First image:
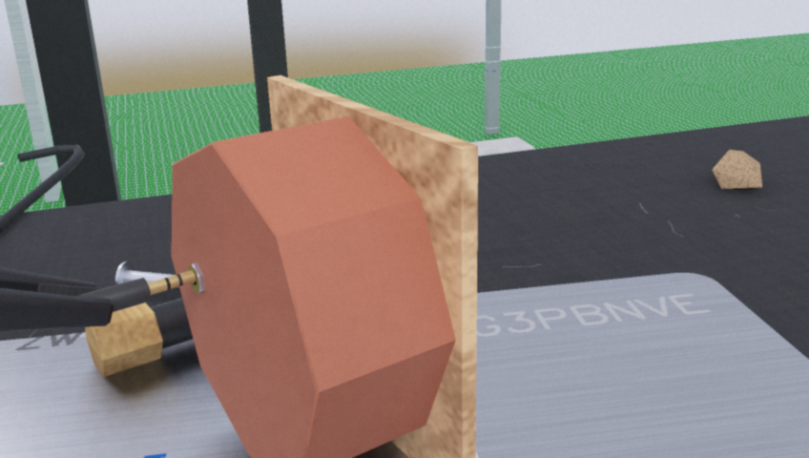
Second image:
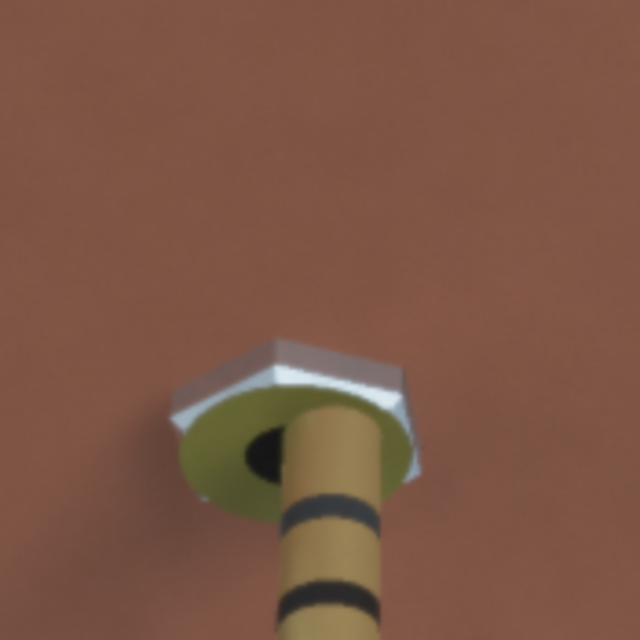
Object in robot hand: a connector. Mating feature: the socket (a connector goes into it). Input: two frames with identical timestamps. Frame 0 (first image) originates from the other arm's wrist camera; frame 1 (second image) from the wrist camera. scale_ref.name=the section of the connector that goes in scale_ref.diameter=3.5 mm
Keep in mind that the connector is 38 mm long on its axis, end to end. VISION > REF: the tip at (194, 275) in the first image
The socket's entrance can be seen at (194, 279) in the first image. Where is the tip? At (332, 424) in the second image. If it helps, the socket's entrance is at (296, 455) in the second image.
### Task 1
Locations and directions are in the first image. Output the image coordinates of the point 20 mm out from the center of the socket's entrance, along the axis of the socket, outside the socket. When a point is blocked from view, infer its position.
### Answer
(124, 298)
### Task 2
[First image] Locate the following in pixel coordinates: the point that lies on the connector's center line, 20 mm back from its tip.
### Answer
(124, 295)
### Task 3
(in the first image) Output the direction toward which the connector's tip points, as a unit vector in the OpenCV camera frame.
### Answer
[0.82, -0.24, 0.52]
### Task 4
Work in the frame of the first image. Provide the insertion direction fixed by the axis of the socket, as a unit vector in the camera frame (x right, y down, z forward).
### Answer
[0.82, -0.24, 0.52]
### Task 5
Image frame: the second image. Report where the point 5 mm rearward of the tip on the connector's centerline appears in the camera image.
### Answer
(330, 542)
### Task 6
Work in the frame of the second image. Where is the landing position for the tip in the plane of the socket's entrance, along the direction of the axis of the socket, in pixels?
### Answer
(332, 421)
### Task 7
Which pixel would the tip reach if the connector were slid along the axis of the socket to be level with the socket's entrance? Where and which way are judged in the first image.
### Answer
(195, 275)
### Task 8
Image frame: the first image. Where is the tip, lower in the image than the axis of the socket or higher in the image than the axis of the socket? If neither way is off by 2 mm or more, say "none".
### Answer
none
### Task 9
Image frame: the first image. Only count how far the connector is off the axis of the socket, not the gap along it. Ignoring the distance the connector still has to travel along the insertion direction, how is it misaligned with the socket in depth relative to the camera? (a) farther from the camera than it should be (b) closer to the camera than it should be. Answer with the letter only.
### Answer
b
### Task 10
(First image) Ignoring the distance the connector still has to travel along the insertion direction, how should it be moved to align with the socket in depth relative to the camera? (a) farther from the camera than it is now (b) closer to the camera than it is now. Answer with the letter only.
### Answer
a
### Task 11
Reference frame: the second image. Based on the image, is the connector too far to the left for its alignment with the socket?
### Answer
No
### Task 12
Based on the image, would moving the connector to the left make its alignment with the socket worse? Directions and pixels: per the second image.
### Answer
No
